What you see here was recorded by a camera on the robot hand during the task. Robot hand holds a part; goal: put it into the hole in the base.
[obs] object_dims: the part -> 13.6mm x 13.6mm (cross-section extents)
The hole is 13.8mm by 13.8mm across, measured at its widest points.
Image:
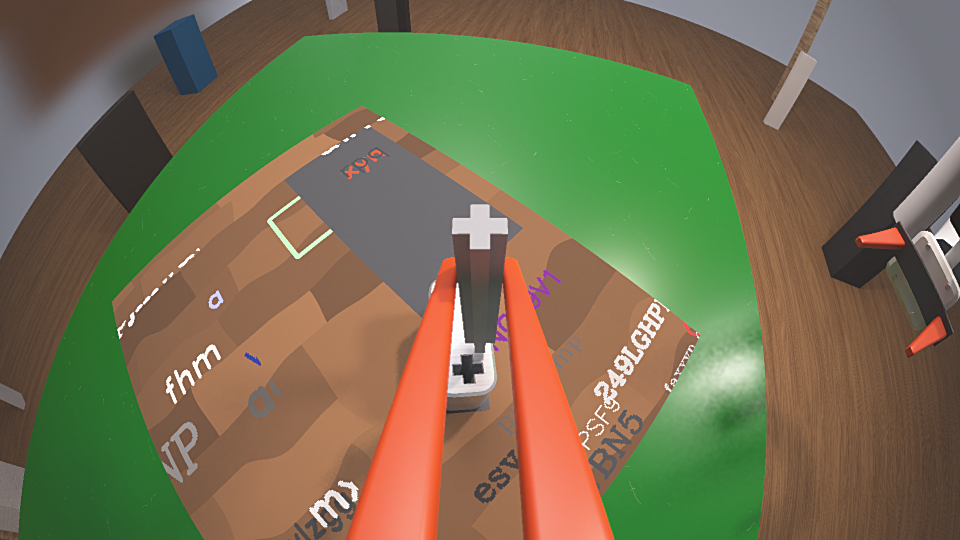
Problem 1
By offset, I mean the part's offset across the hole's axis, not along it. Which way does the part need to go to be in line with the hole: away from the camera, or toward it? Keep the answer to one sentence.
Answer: It needs to go toward the camera.
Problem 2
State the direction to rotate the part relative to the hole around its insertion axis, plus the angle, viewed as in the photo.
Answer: counterclockwise, 6°
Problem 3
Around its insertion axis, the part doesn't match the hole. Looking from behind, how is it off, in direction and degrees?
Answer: Clockwise by 6°
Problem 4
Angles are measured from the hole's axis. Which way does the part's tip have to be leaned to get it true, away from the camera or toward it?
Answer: Toward
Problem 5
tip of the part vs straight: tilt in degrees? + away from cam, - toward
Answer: +4°
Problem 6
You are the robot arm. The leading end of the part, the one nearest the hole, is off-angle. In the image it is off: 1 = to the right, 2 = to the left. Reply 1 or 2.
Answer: 1
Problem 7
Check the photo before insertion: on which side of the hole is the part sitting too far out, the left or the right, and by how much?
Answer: The right, 1.0 mm
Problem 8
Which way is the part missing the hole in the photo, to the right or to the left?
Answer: It's missing it to the right.
